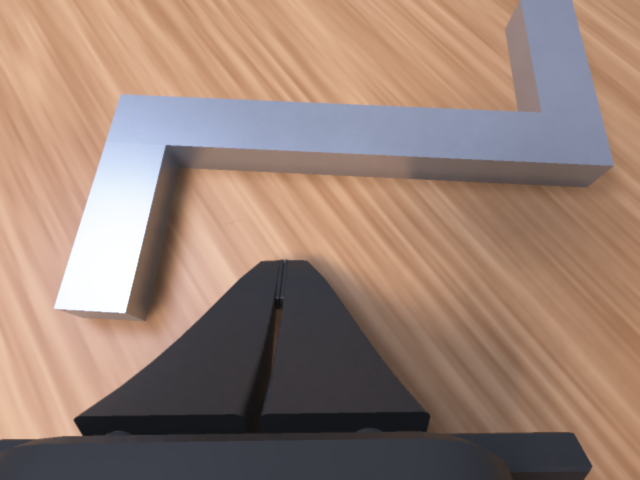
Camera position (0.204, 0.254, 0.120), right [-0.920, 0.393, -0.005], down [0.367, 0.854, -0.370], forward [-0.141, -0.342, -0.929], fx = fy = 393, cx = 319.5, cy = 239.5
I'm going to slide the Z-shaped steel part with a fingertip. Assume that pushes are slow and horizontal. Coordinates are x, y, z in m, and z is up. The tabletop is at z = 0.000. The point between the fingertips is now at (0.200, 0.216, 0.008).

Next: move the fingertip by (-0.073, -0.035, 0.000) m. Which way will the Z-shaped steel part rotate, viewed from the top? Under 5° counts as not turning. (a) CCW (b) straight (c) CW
a
